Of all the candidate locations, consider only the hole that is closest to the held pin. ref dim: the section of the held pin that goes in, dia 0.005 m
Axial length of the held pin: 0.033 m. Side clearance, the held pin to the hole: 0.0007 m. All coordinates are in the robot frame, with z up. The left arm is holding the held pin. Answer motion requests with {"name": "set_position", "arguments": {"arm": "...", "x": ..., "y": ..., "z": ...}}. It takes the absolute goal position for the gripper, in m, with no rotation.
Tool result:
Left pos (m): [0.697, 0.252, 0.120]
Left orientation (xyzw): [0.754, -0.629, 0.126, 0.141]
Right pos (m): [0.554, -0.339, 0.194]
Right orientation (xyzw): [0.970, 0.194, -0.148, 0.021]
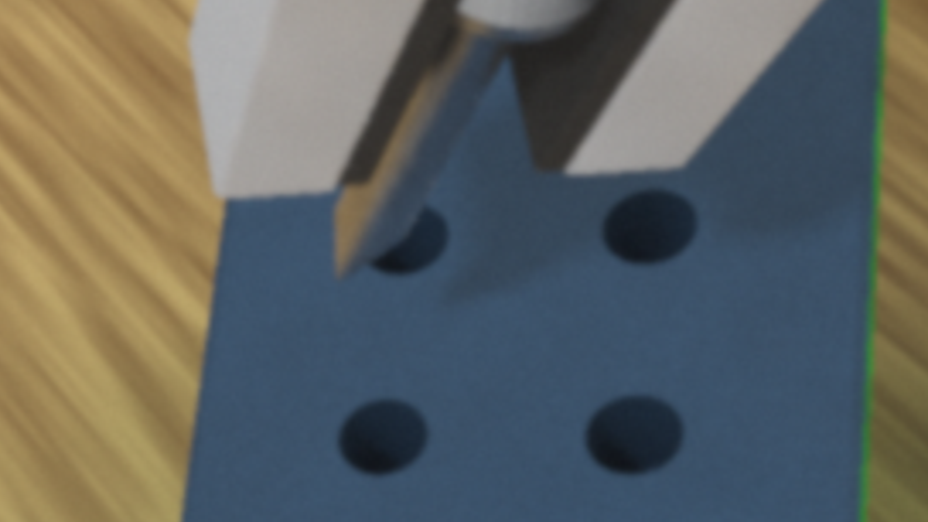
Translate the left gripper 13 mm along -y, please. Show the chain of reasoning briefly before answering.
Now at [0.697, 0.252, 0.120]
Move by [0.000, -0.013, 0.000]
x: 0.697 + 0.000 = 0.697
y: 0.252 - 0.013 = 0.239
z: 0.120 + 0.000 = 0.120
Answer: {"name": "set_position", "arguments": {"arm": "left", "x": 0.697, "y": 0.239, "z": 0.120}}
